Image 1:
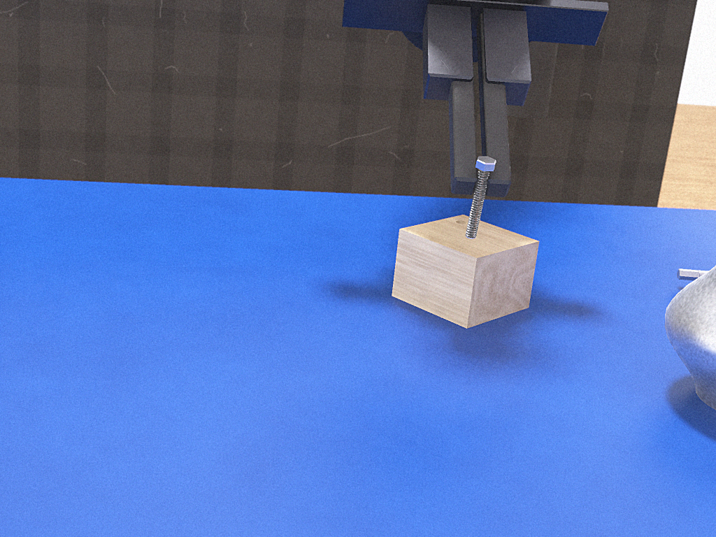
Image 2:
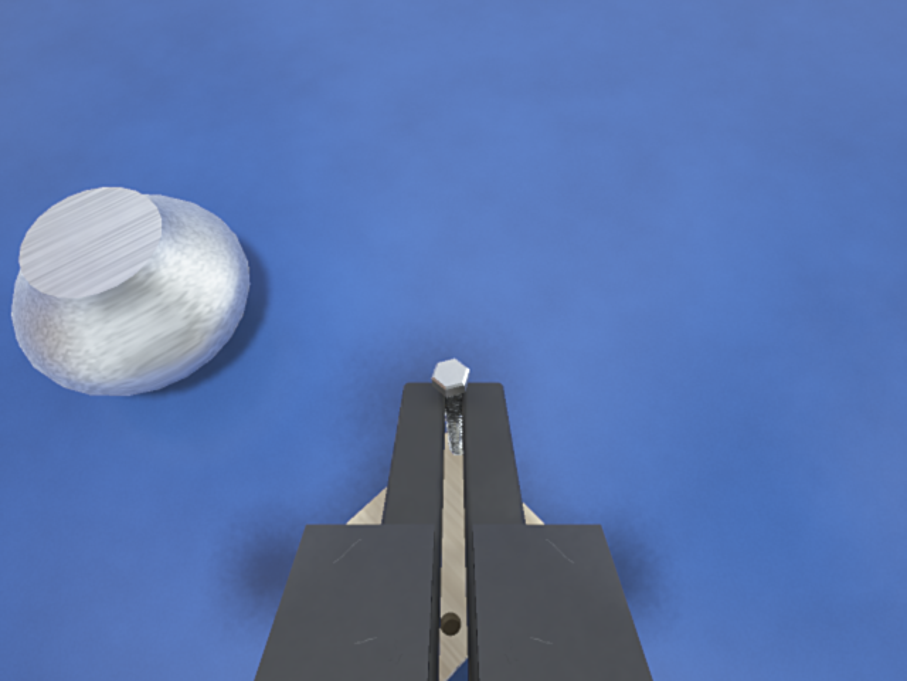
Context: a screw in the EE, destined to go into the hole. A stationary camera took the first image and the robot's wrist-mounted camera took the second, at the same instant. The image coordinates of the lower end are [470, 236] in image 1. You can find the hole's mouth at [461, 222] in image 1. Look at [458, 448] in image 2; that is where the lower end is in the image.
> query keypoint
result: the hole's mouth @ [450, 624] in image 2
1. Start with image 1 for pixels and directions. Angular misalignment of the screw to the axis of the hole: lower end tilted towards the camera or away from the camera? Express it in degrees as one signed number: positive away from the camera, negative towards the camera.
9
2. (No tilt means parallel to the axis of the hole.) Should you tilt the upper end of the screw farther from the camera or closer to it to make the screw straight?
farther
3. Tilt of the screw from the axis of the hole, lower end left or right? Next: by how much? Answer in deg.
Left, 4°
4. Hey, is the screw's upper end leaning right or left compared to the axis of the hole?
Right
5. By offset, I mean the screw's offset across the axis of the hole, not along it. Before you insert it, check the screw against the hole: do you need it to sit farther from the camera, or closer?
Farther
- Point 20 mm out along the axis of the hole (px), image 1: [467, 181]
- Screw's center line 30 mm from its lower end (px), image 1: [483, 173]
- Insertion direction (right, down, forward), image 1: [-0.10, 0.94, 0.33]
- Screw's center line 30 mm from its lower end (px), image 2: [451, 388]
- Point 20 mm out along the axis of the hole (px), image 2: [448, 617]
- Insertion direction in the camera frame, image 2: [0.02, 0.48, 0.88]
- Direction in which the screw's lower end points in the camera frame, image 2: [0.06, 0.61, 0.79]
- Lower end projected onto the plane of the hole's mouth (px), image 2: [458, 456]
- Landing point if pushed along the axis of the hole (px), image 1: [468, 251]
